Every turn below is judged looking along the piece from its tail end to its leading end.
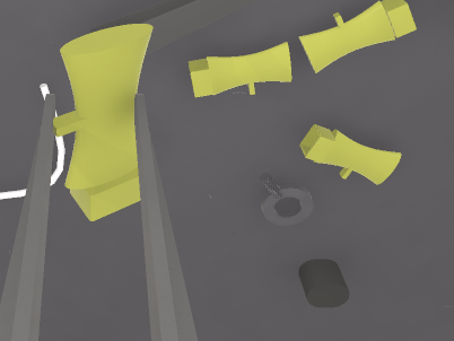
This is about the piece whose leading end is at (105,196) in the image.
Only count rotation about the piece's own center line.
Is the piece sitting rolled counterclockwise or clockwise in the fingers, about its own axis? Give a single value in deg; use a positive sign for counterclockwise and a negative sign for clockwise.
29
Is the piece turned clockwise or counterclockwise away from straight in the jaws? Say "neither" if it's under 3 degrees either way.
counterclockwise
